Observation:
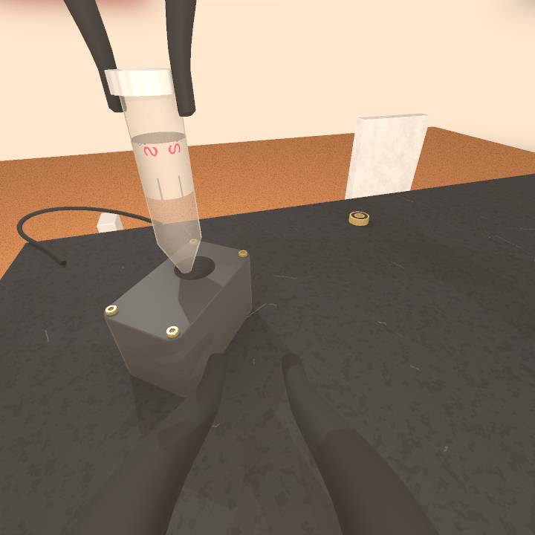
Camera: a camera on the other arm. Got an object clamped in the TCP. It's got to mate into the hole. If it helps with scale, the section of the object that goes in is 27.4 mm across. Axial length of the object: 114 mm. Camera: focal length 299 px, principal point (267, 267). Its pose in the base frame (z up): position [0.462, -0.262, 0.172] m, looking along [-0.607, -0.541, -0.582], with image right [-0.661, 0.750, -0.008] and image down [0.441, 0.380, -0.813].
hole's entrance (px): (194, 267)
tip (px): (186, 270)
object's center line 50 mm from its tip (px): (171, 201)
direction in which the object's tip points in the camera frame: [0.01, 0.81, 0.58]
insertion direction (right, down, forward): [0.01, 0.81, 0.58]

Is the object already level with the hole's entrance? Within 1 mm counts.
yes
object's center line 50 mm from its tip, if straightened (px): (171, 201)
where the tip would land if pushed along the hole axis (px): (186, 270)

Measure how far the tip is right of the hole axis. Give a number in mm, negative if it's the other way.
-6.0

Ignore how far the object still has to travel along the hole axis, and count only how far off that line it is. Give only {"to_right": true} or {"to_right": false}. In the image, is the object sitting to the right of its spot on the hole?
{"to_right": false}

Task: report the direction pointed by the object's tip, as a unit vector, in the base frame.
[0.00, 0.00, -1.00]

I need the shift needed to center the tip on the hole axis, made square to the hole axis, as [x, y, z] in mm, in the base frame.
[-6.1, 1.6, 0.0]

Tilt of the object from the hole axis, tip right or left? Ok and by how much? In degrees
0 degrees

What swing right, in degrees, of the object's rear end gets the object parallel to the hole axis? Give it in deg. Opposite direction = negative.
0

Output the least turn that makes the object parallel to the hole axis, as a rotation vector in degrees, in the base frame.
[0, 0, 0]
